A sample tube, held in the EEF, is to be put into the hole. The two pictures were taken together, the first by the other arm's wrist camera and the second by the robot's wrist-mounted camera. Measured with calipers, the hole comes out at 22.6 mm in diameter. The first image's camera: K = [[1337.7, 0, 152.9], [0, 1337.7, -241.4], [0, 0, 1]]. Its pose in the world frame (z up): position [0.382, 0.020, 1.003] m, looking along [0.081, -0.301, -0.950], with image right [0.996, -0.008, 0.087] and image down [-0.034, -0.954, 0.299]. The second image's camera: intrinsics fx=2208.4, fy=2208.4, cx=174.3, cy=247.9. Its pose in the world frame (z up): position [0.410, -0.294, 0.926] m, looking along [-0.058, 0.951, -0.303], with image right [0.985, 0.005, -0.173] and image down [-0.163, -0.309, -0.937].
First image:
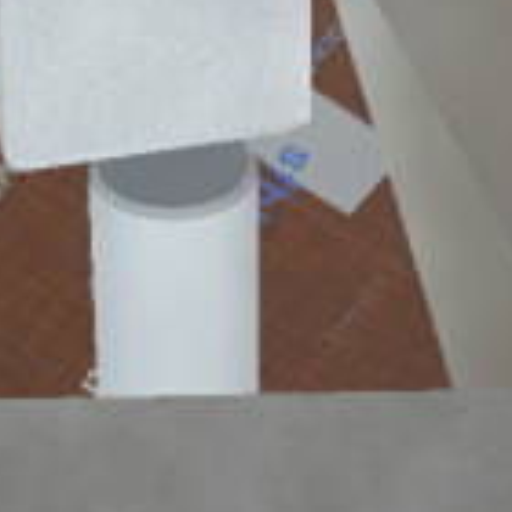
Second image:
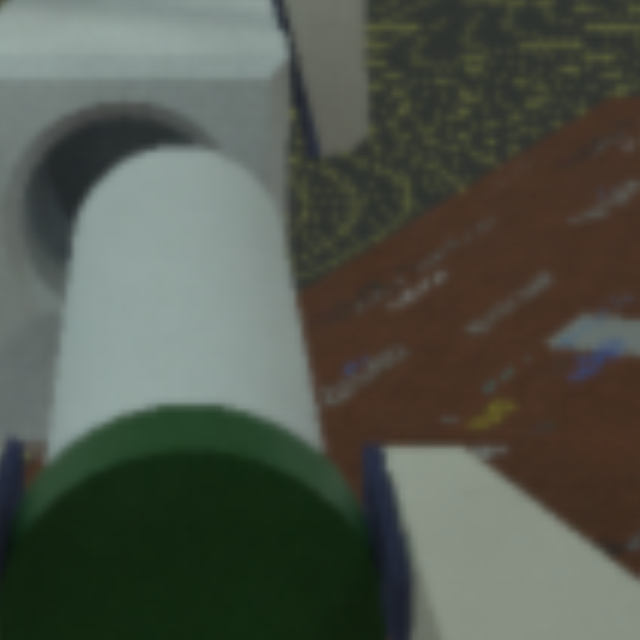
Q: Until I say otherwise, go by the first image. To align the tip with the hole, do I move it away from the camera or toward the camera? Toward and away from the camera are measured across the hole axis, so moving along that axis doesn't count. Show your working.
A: The first image: tip at (173, 161), hole at (126, 91)
The second image: tip at (178, 246), hole at (125, 223)
Let g be the gap along the axis, d the offset away from the first image's camera, and s the offset to the right in the first image
s ≈ 5.7 mm
In the first image it looks 8.8 mm out along the axis: 0.9 g - 0.44 d + 0.01 s = 8.8
In the second image it looks 1.2 mm out along the axis: 0.21 g + 0.88 d - 0.43 s = 1.2
Solving: g = 10.5 mm, d = 1.6 mm
Final answer: toward

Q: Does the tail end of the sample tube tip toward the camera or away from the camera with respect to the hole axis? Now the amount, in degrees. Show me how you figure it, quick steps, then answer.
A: Tip at (173, 161)
30 mm back along its center line: (177, 355)
If it were straight, that would be at (176, 370)
The difference has a component of 13.3 px away from the camera
At about 4.91 px/mm, that's 13.3 / 4.91 = 2.7 mm
Its tail end leans asin(2.7 / 30) = 5° that way, so its tip points toward the camera
Final answer: 5 degrees away

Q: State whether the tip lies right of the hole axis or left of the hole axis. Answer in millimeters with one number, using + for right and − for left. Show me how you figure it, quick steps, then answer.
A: Tip at (173, 161), hole at (126, 91)
Gap along the axis ≈ 10.5 mm
Pushed straight in, it lands at (171, 84)
Its miss has a component of 45.8 px right
Scale that way ≈ 8.03 px/mm
Offset = 45.8 / 8.03 = 5.7 mm
Final answer: +5.7
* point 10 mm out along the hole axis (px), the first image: (127, 165)
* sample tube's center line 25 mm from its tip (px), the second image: (181, 328)
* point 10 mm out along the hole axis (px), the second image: (120, 243)
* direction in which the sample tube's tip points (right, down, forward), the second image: [-0.01, -0.30, 0.95]
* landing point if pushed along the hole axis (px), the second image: (180, 225)
